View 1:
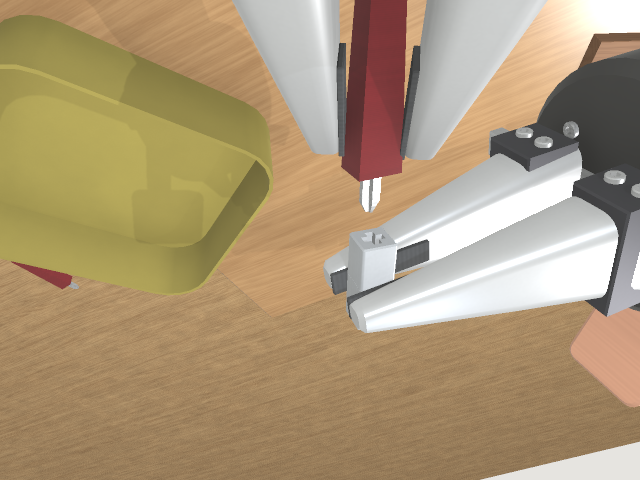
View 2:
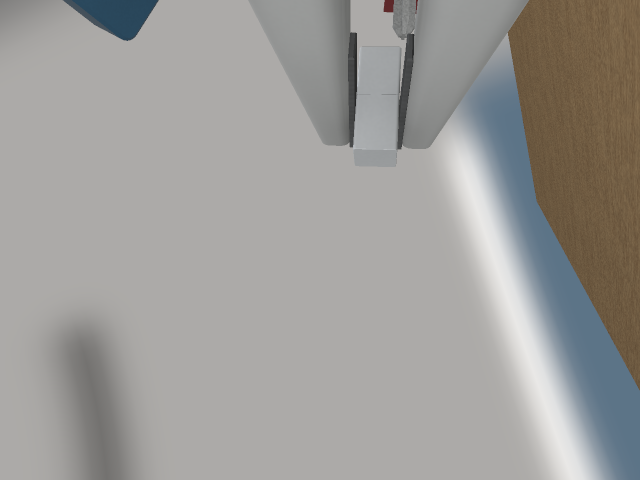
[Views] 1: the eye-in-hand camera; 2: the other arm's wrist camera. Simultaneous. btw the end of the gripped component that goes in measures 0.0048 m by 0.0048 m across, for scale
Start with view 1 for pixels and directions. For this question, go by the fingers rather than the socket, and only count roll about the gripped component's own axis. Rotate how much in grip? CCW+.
-31°
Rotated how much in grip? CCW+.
+31°
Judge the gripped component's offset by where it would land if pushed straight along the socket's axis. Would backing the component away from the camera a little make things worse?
Yes
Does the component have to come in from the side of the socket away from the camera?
Yes
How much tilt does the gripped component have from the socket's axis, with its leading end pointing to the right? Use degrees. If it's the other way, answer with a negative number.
1
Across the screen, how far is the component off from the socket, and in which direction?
2 mm to the left
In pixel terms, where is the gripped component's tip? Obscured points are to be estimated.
x=368, y=210
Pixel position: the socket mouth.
x=373, y=237
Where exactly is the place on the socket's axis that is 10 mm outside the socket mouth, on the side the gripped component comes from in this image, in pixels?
x=376, y=200
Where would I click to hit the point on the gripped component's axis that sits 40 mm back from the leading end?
x=378, y=34
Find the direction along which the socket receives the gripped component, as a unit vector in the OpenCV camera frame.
[-0.01, 0.85, 0.53]
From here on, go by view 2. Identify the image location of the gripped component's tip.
x=403, y=37
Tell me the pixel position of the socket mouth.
x=380, y=57
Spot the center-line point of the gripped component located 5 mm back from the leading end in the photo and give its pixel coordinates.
x=404, y=17
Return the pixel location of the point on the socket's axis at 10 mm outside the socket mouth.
x=382, y=18
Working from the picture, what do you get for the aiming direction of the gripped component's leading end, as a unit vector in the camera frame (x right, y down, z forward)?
[-0.08, 0.96, -0.26]
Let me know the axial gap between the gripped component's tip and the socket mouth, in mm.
5 mm
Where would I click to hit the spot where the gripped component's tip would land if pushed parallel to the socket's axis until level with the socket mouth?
x=402, y=55
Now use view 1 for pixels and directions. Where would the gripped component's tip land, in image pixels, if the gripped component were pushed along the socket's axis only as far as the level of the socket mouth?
x=367, y=227
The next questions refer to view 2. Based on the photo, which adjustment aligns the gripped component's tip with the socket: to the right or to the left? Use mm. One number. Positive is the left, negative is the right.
5
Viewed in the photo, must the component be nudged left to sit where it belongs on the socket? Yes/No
Yes
